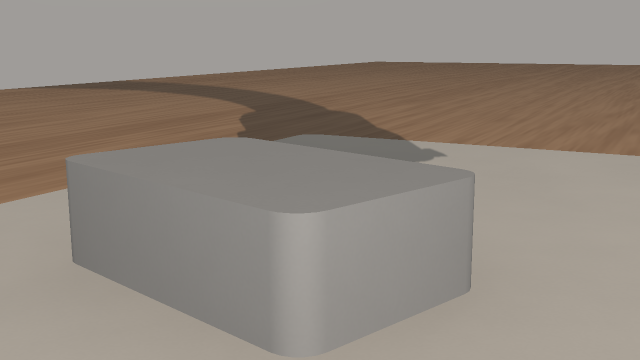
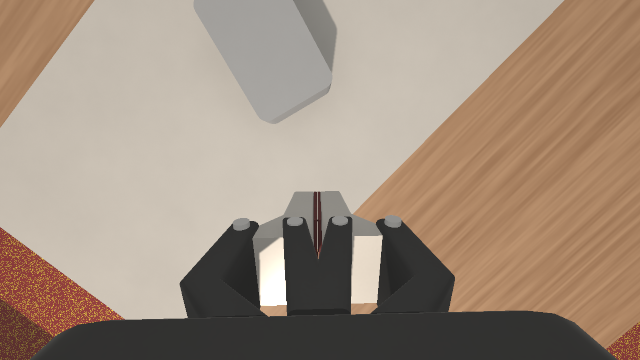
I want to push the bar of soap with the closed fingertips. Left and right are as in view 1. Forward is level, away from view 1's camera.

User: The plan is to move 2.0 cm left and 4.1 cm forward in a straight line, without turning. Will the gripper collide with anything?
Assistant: No
